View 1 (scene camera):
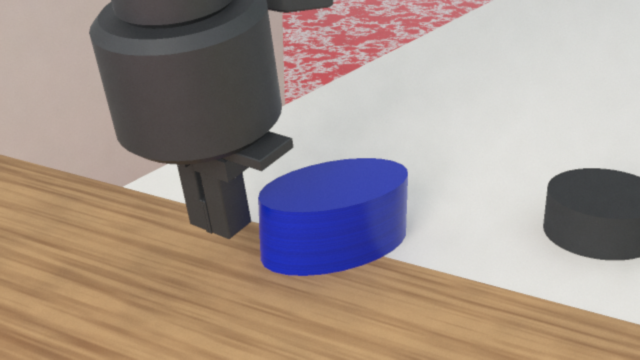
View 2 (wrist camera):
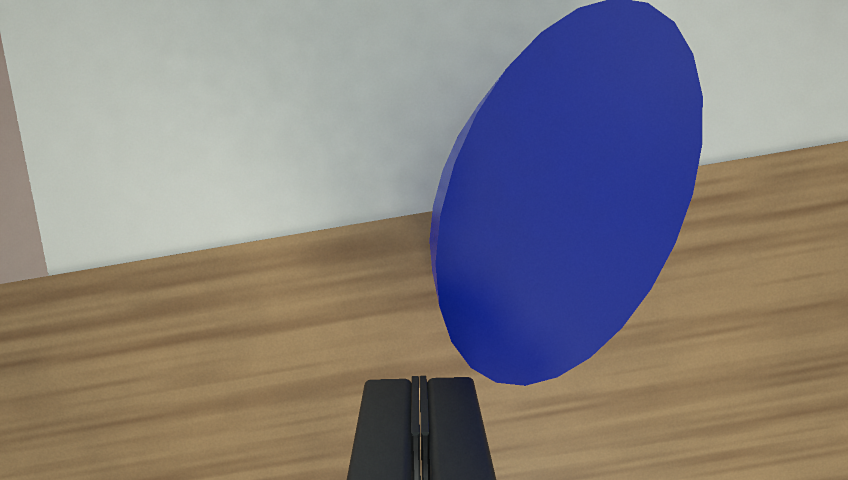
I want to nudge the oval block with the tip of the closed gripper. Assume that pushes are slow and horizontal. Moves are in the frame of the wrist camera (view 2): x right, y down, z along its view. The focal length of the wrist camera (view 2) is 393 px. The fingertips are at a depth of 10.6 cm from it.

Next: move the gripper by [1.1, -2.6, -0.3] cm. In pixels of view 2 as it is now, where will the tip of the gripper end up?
[461, 308]

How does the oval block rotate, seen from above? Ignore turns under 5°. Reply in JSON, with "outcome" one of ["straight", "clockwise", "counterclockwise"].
{"outcome": "straight"}
